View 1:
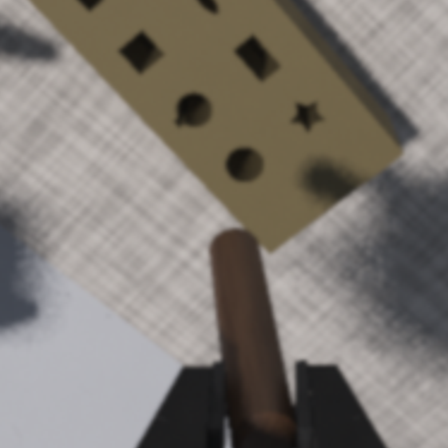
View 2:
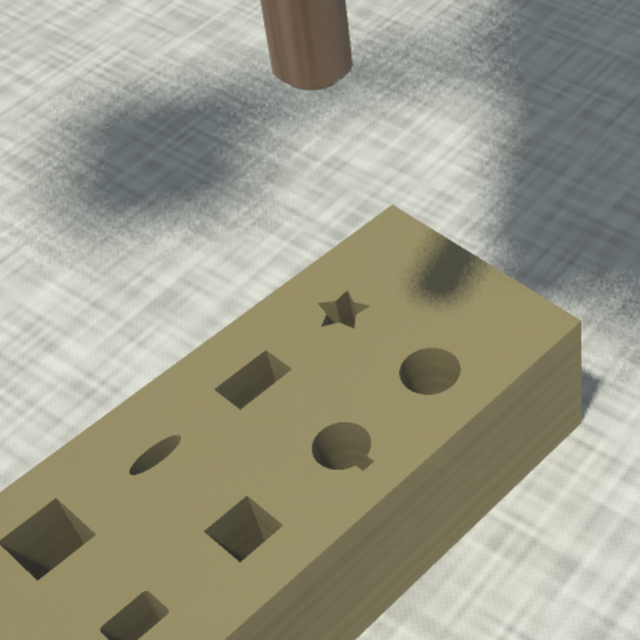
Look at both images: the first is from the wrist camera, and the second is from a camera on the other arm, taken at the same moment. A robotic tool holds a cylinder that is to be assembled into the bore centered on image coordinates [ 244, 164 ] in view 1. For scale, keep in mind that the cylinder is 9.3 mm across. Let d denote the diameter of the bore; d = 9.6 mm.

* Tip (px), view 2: [313, 75]
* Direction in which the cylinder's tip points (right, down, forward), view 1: [-0.11, -0.38, 0.92]
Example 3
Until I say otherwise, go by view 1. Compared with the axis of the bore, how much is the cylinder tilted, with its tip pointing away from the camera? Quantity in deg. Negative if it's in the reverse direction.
-3
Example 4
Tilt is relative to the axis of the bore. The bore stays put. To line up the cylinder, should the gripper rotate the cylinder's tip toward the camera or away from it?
Rotate the tip 3° away from the camera.
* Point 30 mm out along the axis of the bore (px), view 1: [243, 219]
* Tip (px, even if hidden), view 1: [233, 246]
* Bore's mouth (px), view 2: [430, 370]
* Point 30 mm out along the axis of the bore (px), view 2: [408, 229]
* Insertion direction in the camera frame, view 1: [-0.01, -0.34, 0.94]
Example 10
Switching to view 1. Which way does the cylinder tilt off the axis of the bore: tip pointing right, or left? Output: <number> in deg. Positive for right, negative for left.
-6
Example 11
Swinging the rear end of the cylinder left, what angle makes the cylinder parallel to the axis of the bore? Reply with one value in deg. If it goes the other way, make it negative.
6
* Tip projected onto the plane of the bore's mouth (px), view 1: [238, 133]
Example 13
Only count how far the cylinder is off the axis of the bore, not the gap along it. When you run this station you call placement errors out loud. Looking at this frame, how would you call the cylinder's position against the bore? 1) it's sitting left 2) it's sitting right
1
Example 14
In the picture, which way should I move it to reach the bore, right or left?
right
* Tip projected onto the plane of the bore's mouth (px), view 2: [377, 384]
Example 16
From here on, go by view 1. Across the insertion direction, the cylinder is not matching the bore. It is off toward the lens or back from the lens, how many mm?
Toward the lens, 8 mm.
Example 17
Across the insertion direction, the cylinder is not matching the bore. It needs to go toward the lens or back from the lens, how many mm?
Back from the lens, 8 mm.
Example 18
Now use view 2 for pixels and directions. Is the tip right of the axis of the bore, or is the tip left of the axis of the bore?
Left
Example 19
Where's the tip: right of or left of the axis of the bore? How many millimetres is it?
8 mm left
